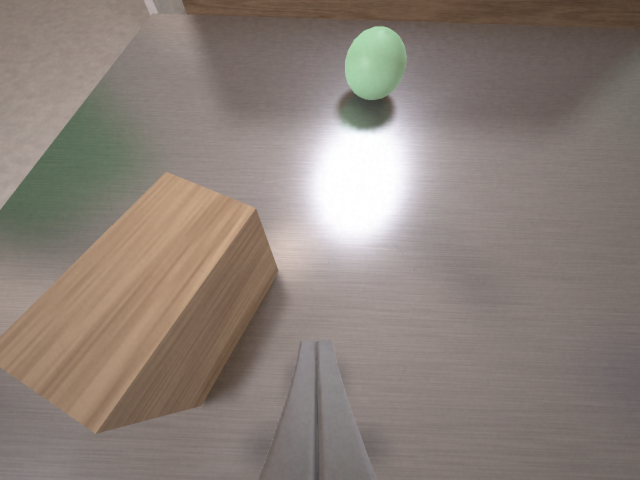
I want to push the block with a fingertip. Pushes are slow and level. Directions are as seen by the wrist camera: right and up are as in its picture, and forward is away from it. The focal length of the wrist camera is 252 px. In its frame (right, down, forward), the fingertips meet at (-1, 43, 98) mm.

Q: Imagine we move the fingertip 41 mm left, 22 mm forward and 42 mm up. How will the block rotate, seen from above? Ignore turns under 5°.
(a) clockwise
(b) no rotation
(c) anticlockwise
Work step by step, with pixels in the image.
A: The push goes from (316, 350) to (230, 241).
In the image, it goes mostly up.
The center of mass is at (184, 297). Projected to the push's height, it's at (171, 289).
The push's line passes right of the center of mass.
Pushing up, right of the center of mass, turns it counterclockwise.
Answer: c
